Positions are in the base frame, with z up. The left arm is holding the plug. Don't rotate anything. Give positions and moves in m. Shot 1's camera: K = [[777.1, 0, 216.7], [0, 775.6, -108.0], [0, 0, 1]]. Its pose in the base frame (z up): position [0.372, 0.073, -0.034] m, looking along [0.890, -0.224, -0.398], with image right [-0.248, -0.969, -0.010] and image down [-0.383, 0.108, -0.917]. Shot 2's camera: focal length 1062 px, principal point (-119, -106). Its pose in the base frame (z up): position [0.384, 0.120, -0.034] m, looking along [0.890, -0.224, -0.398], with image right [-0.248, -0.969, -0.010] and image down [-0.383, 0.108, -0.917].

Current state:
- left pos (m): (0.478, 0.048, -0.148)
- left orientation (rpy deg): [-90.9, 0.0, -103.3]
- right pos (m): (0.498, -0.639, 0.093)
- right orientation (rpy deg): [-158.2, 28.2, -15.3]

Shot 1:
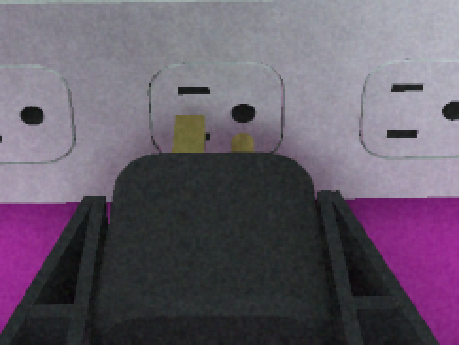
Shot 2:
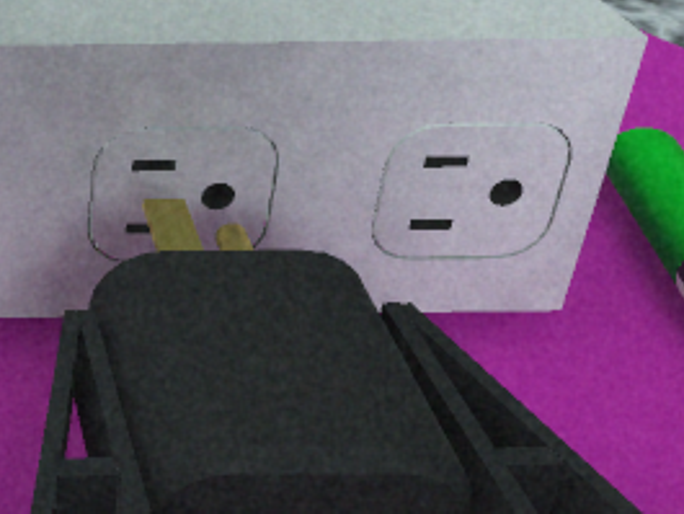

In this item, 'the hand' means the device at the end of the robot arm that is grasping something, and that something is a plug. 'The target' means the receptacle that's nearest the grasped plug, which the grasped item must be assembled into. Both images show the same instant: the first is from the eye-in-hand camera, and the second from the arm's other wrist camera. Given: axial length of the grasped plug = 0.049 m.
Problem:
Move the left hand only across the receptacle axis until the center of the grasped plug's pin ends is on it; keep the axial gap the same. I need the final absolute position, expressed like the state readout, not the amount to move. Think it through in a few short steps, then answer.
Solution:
Now at (0.478, 0.048, -0.148)
Move by (0.000, 0.000, 0.001)
x: 0.478 + 0.000 = 0.478
y: 0.048 + 0.000 = 0.048
z: -0.148 + 0.001 = -0.147
Answer: (0.478, 0.048, -0.147)
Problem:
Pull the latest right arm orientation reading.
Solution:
[-158.2, 28.2, -15.3]
